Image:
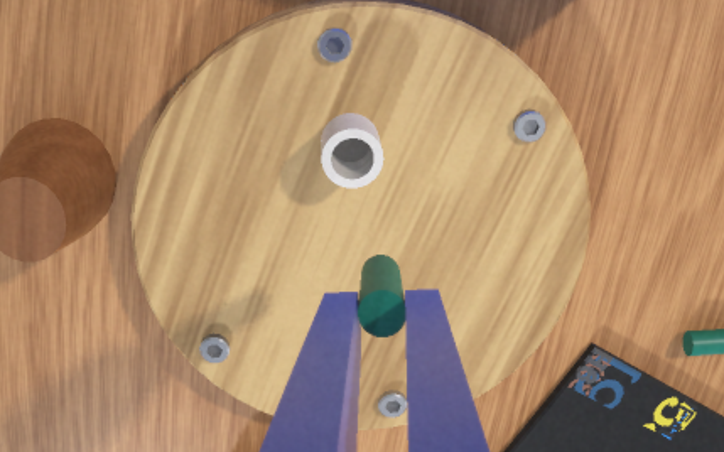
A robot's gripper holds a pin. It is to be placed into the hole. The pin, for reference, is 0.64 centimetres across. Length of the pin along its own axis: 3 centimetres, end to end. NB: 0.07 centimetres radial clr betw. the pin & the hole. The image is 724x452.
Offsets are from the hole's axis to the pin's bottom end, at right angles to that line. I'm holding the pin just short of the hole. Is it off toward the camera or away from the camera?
It's off away from the camera.

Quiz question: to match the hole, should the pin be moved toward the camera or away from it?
Toward it

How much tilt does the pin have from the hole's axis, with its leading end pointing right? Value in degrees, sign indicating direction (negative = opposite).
2

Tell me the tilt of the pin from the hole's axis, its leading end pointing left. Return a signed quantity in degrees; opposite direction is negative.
-2

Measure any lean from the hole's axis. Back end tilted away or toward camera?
toward
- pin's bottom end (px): [380, 273]
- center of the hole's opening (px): [352, 158]
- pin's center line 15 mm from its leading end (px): [381, 291]
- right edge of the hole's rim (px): [373, 155]
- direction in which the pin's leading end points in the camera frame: [-0.12, -0.15, 0.98]
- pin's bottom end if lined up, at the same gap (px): [358, 199]
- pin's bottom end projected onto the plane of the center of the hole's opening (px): [372, 225]
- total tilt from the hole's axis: 16°
